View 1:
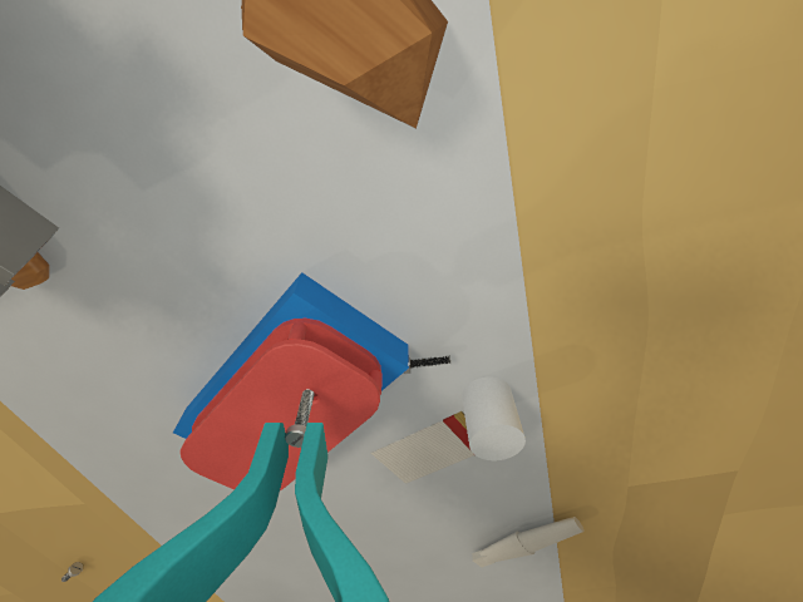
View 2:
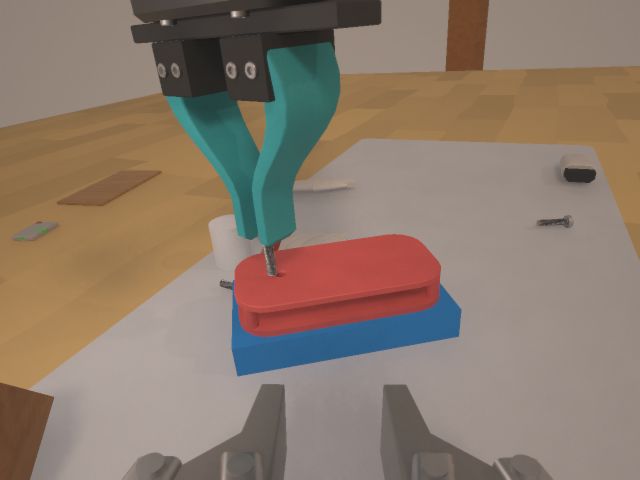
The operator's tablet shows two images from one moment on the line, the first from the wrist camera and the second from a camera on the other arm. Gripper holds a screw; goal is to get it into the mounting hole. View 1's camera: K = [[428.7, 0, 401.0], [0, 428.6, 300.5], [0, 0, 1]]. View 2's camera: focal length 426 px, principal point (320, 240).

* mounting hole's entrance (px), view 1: (312, 398)
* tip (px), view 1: (308, 393)
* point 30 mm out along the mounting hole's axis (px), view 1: (293, 476)
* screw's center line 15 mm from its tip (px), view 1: (299, 429)
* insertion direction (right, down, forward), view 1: [0.00, -0.55, 0.83]
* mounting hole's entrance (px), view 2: (280, 273)
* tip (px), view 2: (272, 274)
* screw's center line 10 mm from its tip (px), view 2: (269, 252)
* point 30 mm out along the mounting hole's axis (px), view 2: (272, 207)
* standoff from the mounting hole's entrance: 2.3 mm
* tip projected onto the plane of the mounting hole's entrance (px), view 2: (272, 278)
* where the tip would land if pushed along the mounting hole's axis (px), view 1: (309, 388)

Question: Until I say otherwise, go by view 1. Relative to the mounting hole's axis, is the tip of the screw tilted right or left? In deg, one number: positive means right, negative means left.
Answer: 0.0

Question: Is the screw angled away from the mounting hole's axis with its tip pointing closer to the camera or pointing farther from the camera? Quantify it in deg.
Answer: 0.0°

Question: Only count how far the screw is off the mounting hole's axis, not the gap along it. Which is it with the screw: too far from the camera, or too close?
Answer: Too close to the camera, 4.7 mm.

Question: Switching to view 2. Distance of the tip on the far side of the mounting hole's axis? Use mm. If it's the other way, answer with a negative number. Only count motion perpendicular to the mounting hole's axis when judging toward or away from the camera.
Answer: -3.4

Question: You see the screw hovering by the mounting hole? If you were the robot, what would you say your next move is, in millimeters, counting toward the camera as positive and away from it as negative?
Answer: -3.4 mm
